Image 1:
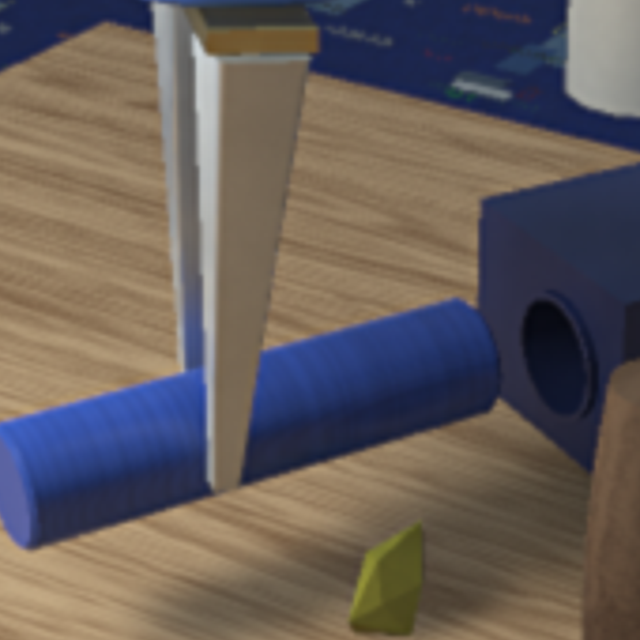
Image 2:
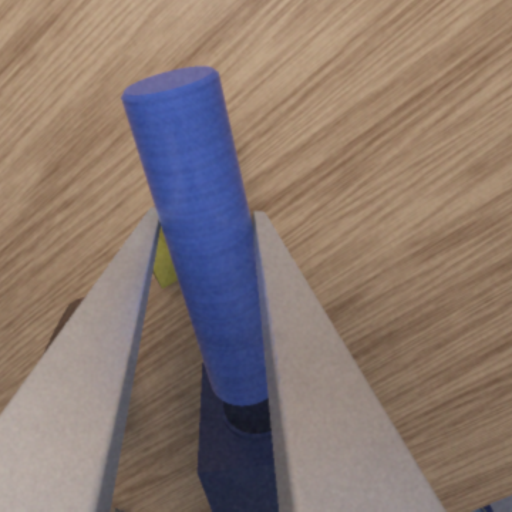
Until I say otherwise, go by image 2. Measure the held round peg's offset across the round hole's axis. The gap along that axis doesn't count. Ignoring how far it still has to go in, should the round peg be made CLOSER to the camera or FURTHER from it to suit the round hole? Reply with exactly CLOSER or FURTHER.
FURTHER
